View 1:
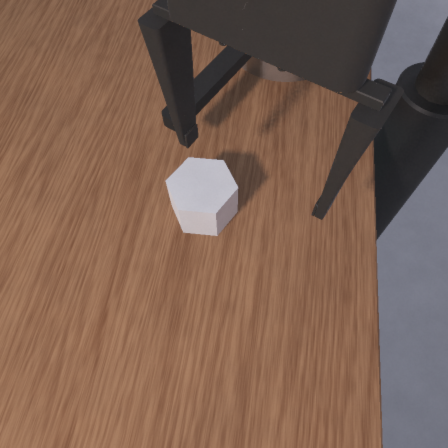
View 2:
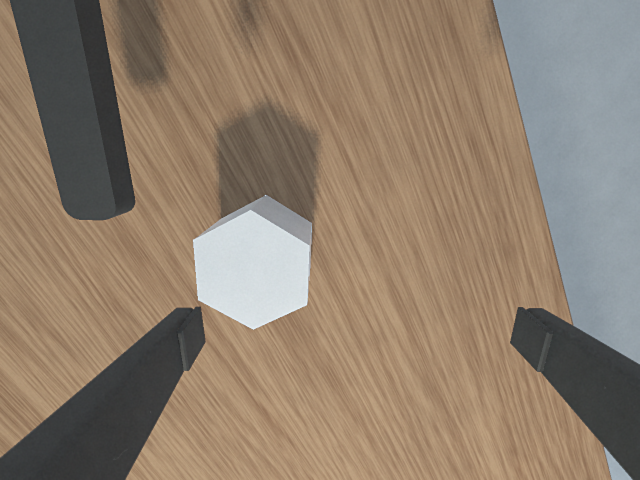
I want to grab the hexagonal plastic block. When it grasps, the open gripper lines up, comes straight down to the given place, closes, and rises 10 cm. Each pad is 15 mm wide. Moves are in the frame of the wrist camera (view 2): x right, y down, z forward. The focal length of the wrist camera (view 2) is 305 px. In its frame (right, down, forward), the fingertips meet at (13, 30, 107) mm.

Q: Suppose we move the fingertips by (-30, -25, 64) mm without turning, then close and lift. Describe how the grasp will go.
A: It's held firmly, and lifts cleanly.

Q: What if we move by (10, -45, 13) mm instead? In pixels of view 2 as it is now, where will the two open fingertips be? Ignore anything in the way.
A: (241, 199) and (517, 199)

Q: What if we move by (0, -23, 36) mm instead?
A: (233, 253) and (463, 254)

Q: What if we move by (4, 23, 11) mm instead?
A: (225, 375) and (504, 376)

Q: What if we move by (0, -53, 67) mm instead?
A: (248, 199) and (438, 199)
